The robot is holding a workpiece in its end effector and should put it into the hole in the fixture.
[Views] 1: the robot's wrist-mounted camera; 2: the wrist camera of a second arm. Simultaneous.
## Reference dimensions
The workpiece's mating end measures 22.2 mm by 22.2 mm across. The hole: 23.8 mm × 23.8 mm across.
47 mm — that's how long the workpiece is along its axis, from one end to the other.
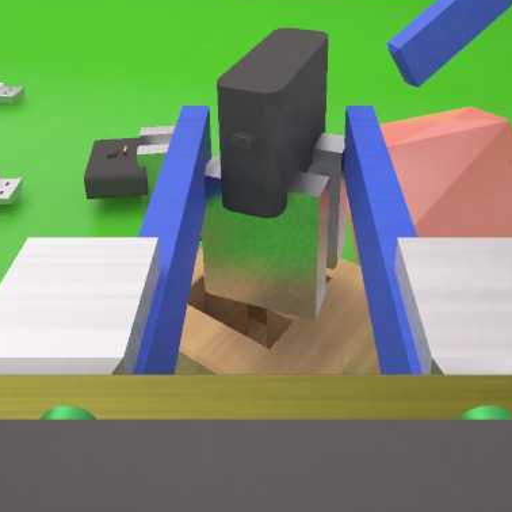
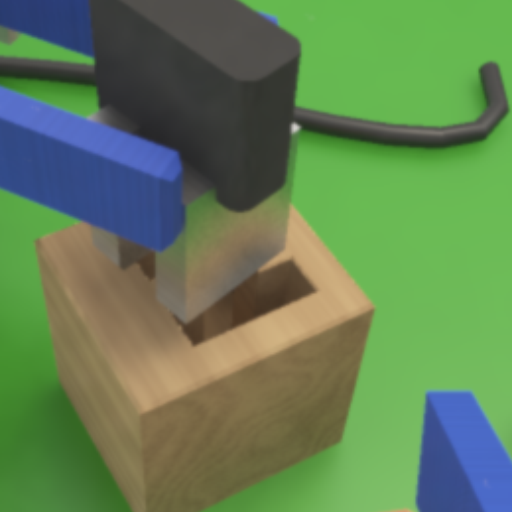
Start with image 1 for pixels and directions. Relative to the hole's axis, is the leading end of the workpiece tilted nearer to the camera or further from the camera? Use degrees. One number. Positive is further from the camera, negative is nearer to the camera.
0

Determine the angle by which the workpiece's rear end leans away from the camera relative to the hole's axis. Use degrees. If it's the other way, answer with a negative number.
0

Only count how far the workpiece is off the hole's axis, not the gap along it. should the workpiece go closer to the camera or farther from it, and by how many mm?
farther from the camera, 3.9 mm

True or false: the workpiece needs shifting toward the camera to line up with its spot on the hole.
False

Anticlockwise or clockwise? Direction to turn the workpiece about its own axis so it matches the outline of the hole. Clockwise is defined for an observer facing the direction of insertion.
Clockwise

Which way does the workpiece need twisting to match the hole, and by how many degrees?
Clockwise, 15°

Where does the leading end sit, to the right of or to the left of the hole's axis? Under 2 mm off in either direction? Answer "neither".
Right

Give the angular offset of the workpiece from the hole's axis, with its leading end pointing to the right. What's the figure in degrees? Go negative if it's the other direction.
0

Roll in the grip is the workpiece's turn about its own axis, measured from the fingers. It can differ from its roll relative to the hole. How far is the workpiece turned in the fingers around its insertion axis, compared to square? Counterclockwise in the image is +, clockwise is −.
-20°

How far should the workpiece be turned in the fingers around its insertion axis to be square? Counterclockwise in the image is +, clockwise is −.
20°
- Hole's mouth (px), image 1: [256, 286]
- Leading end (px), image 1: [278, 271]
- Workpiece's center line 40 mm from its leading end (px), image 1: [278, 92]
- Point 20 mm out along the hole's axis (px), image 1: [254, 208]
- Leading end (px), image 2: [188, 251]
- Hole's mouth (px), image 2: [221, 268]
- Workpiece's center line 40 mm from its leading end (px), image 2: [190, 52]
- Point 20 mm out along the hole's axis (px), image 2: [225, 185]
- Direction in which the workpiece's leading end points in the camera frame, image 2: [-0.01, 0.57, 0.82]
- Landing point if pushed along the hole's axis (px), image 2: [188, 279]
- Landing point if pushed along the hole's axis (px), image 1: [278, 299]
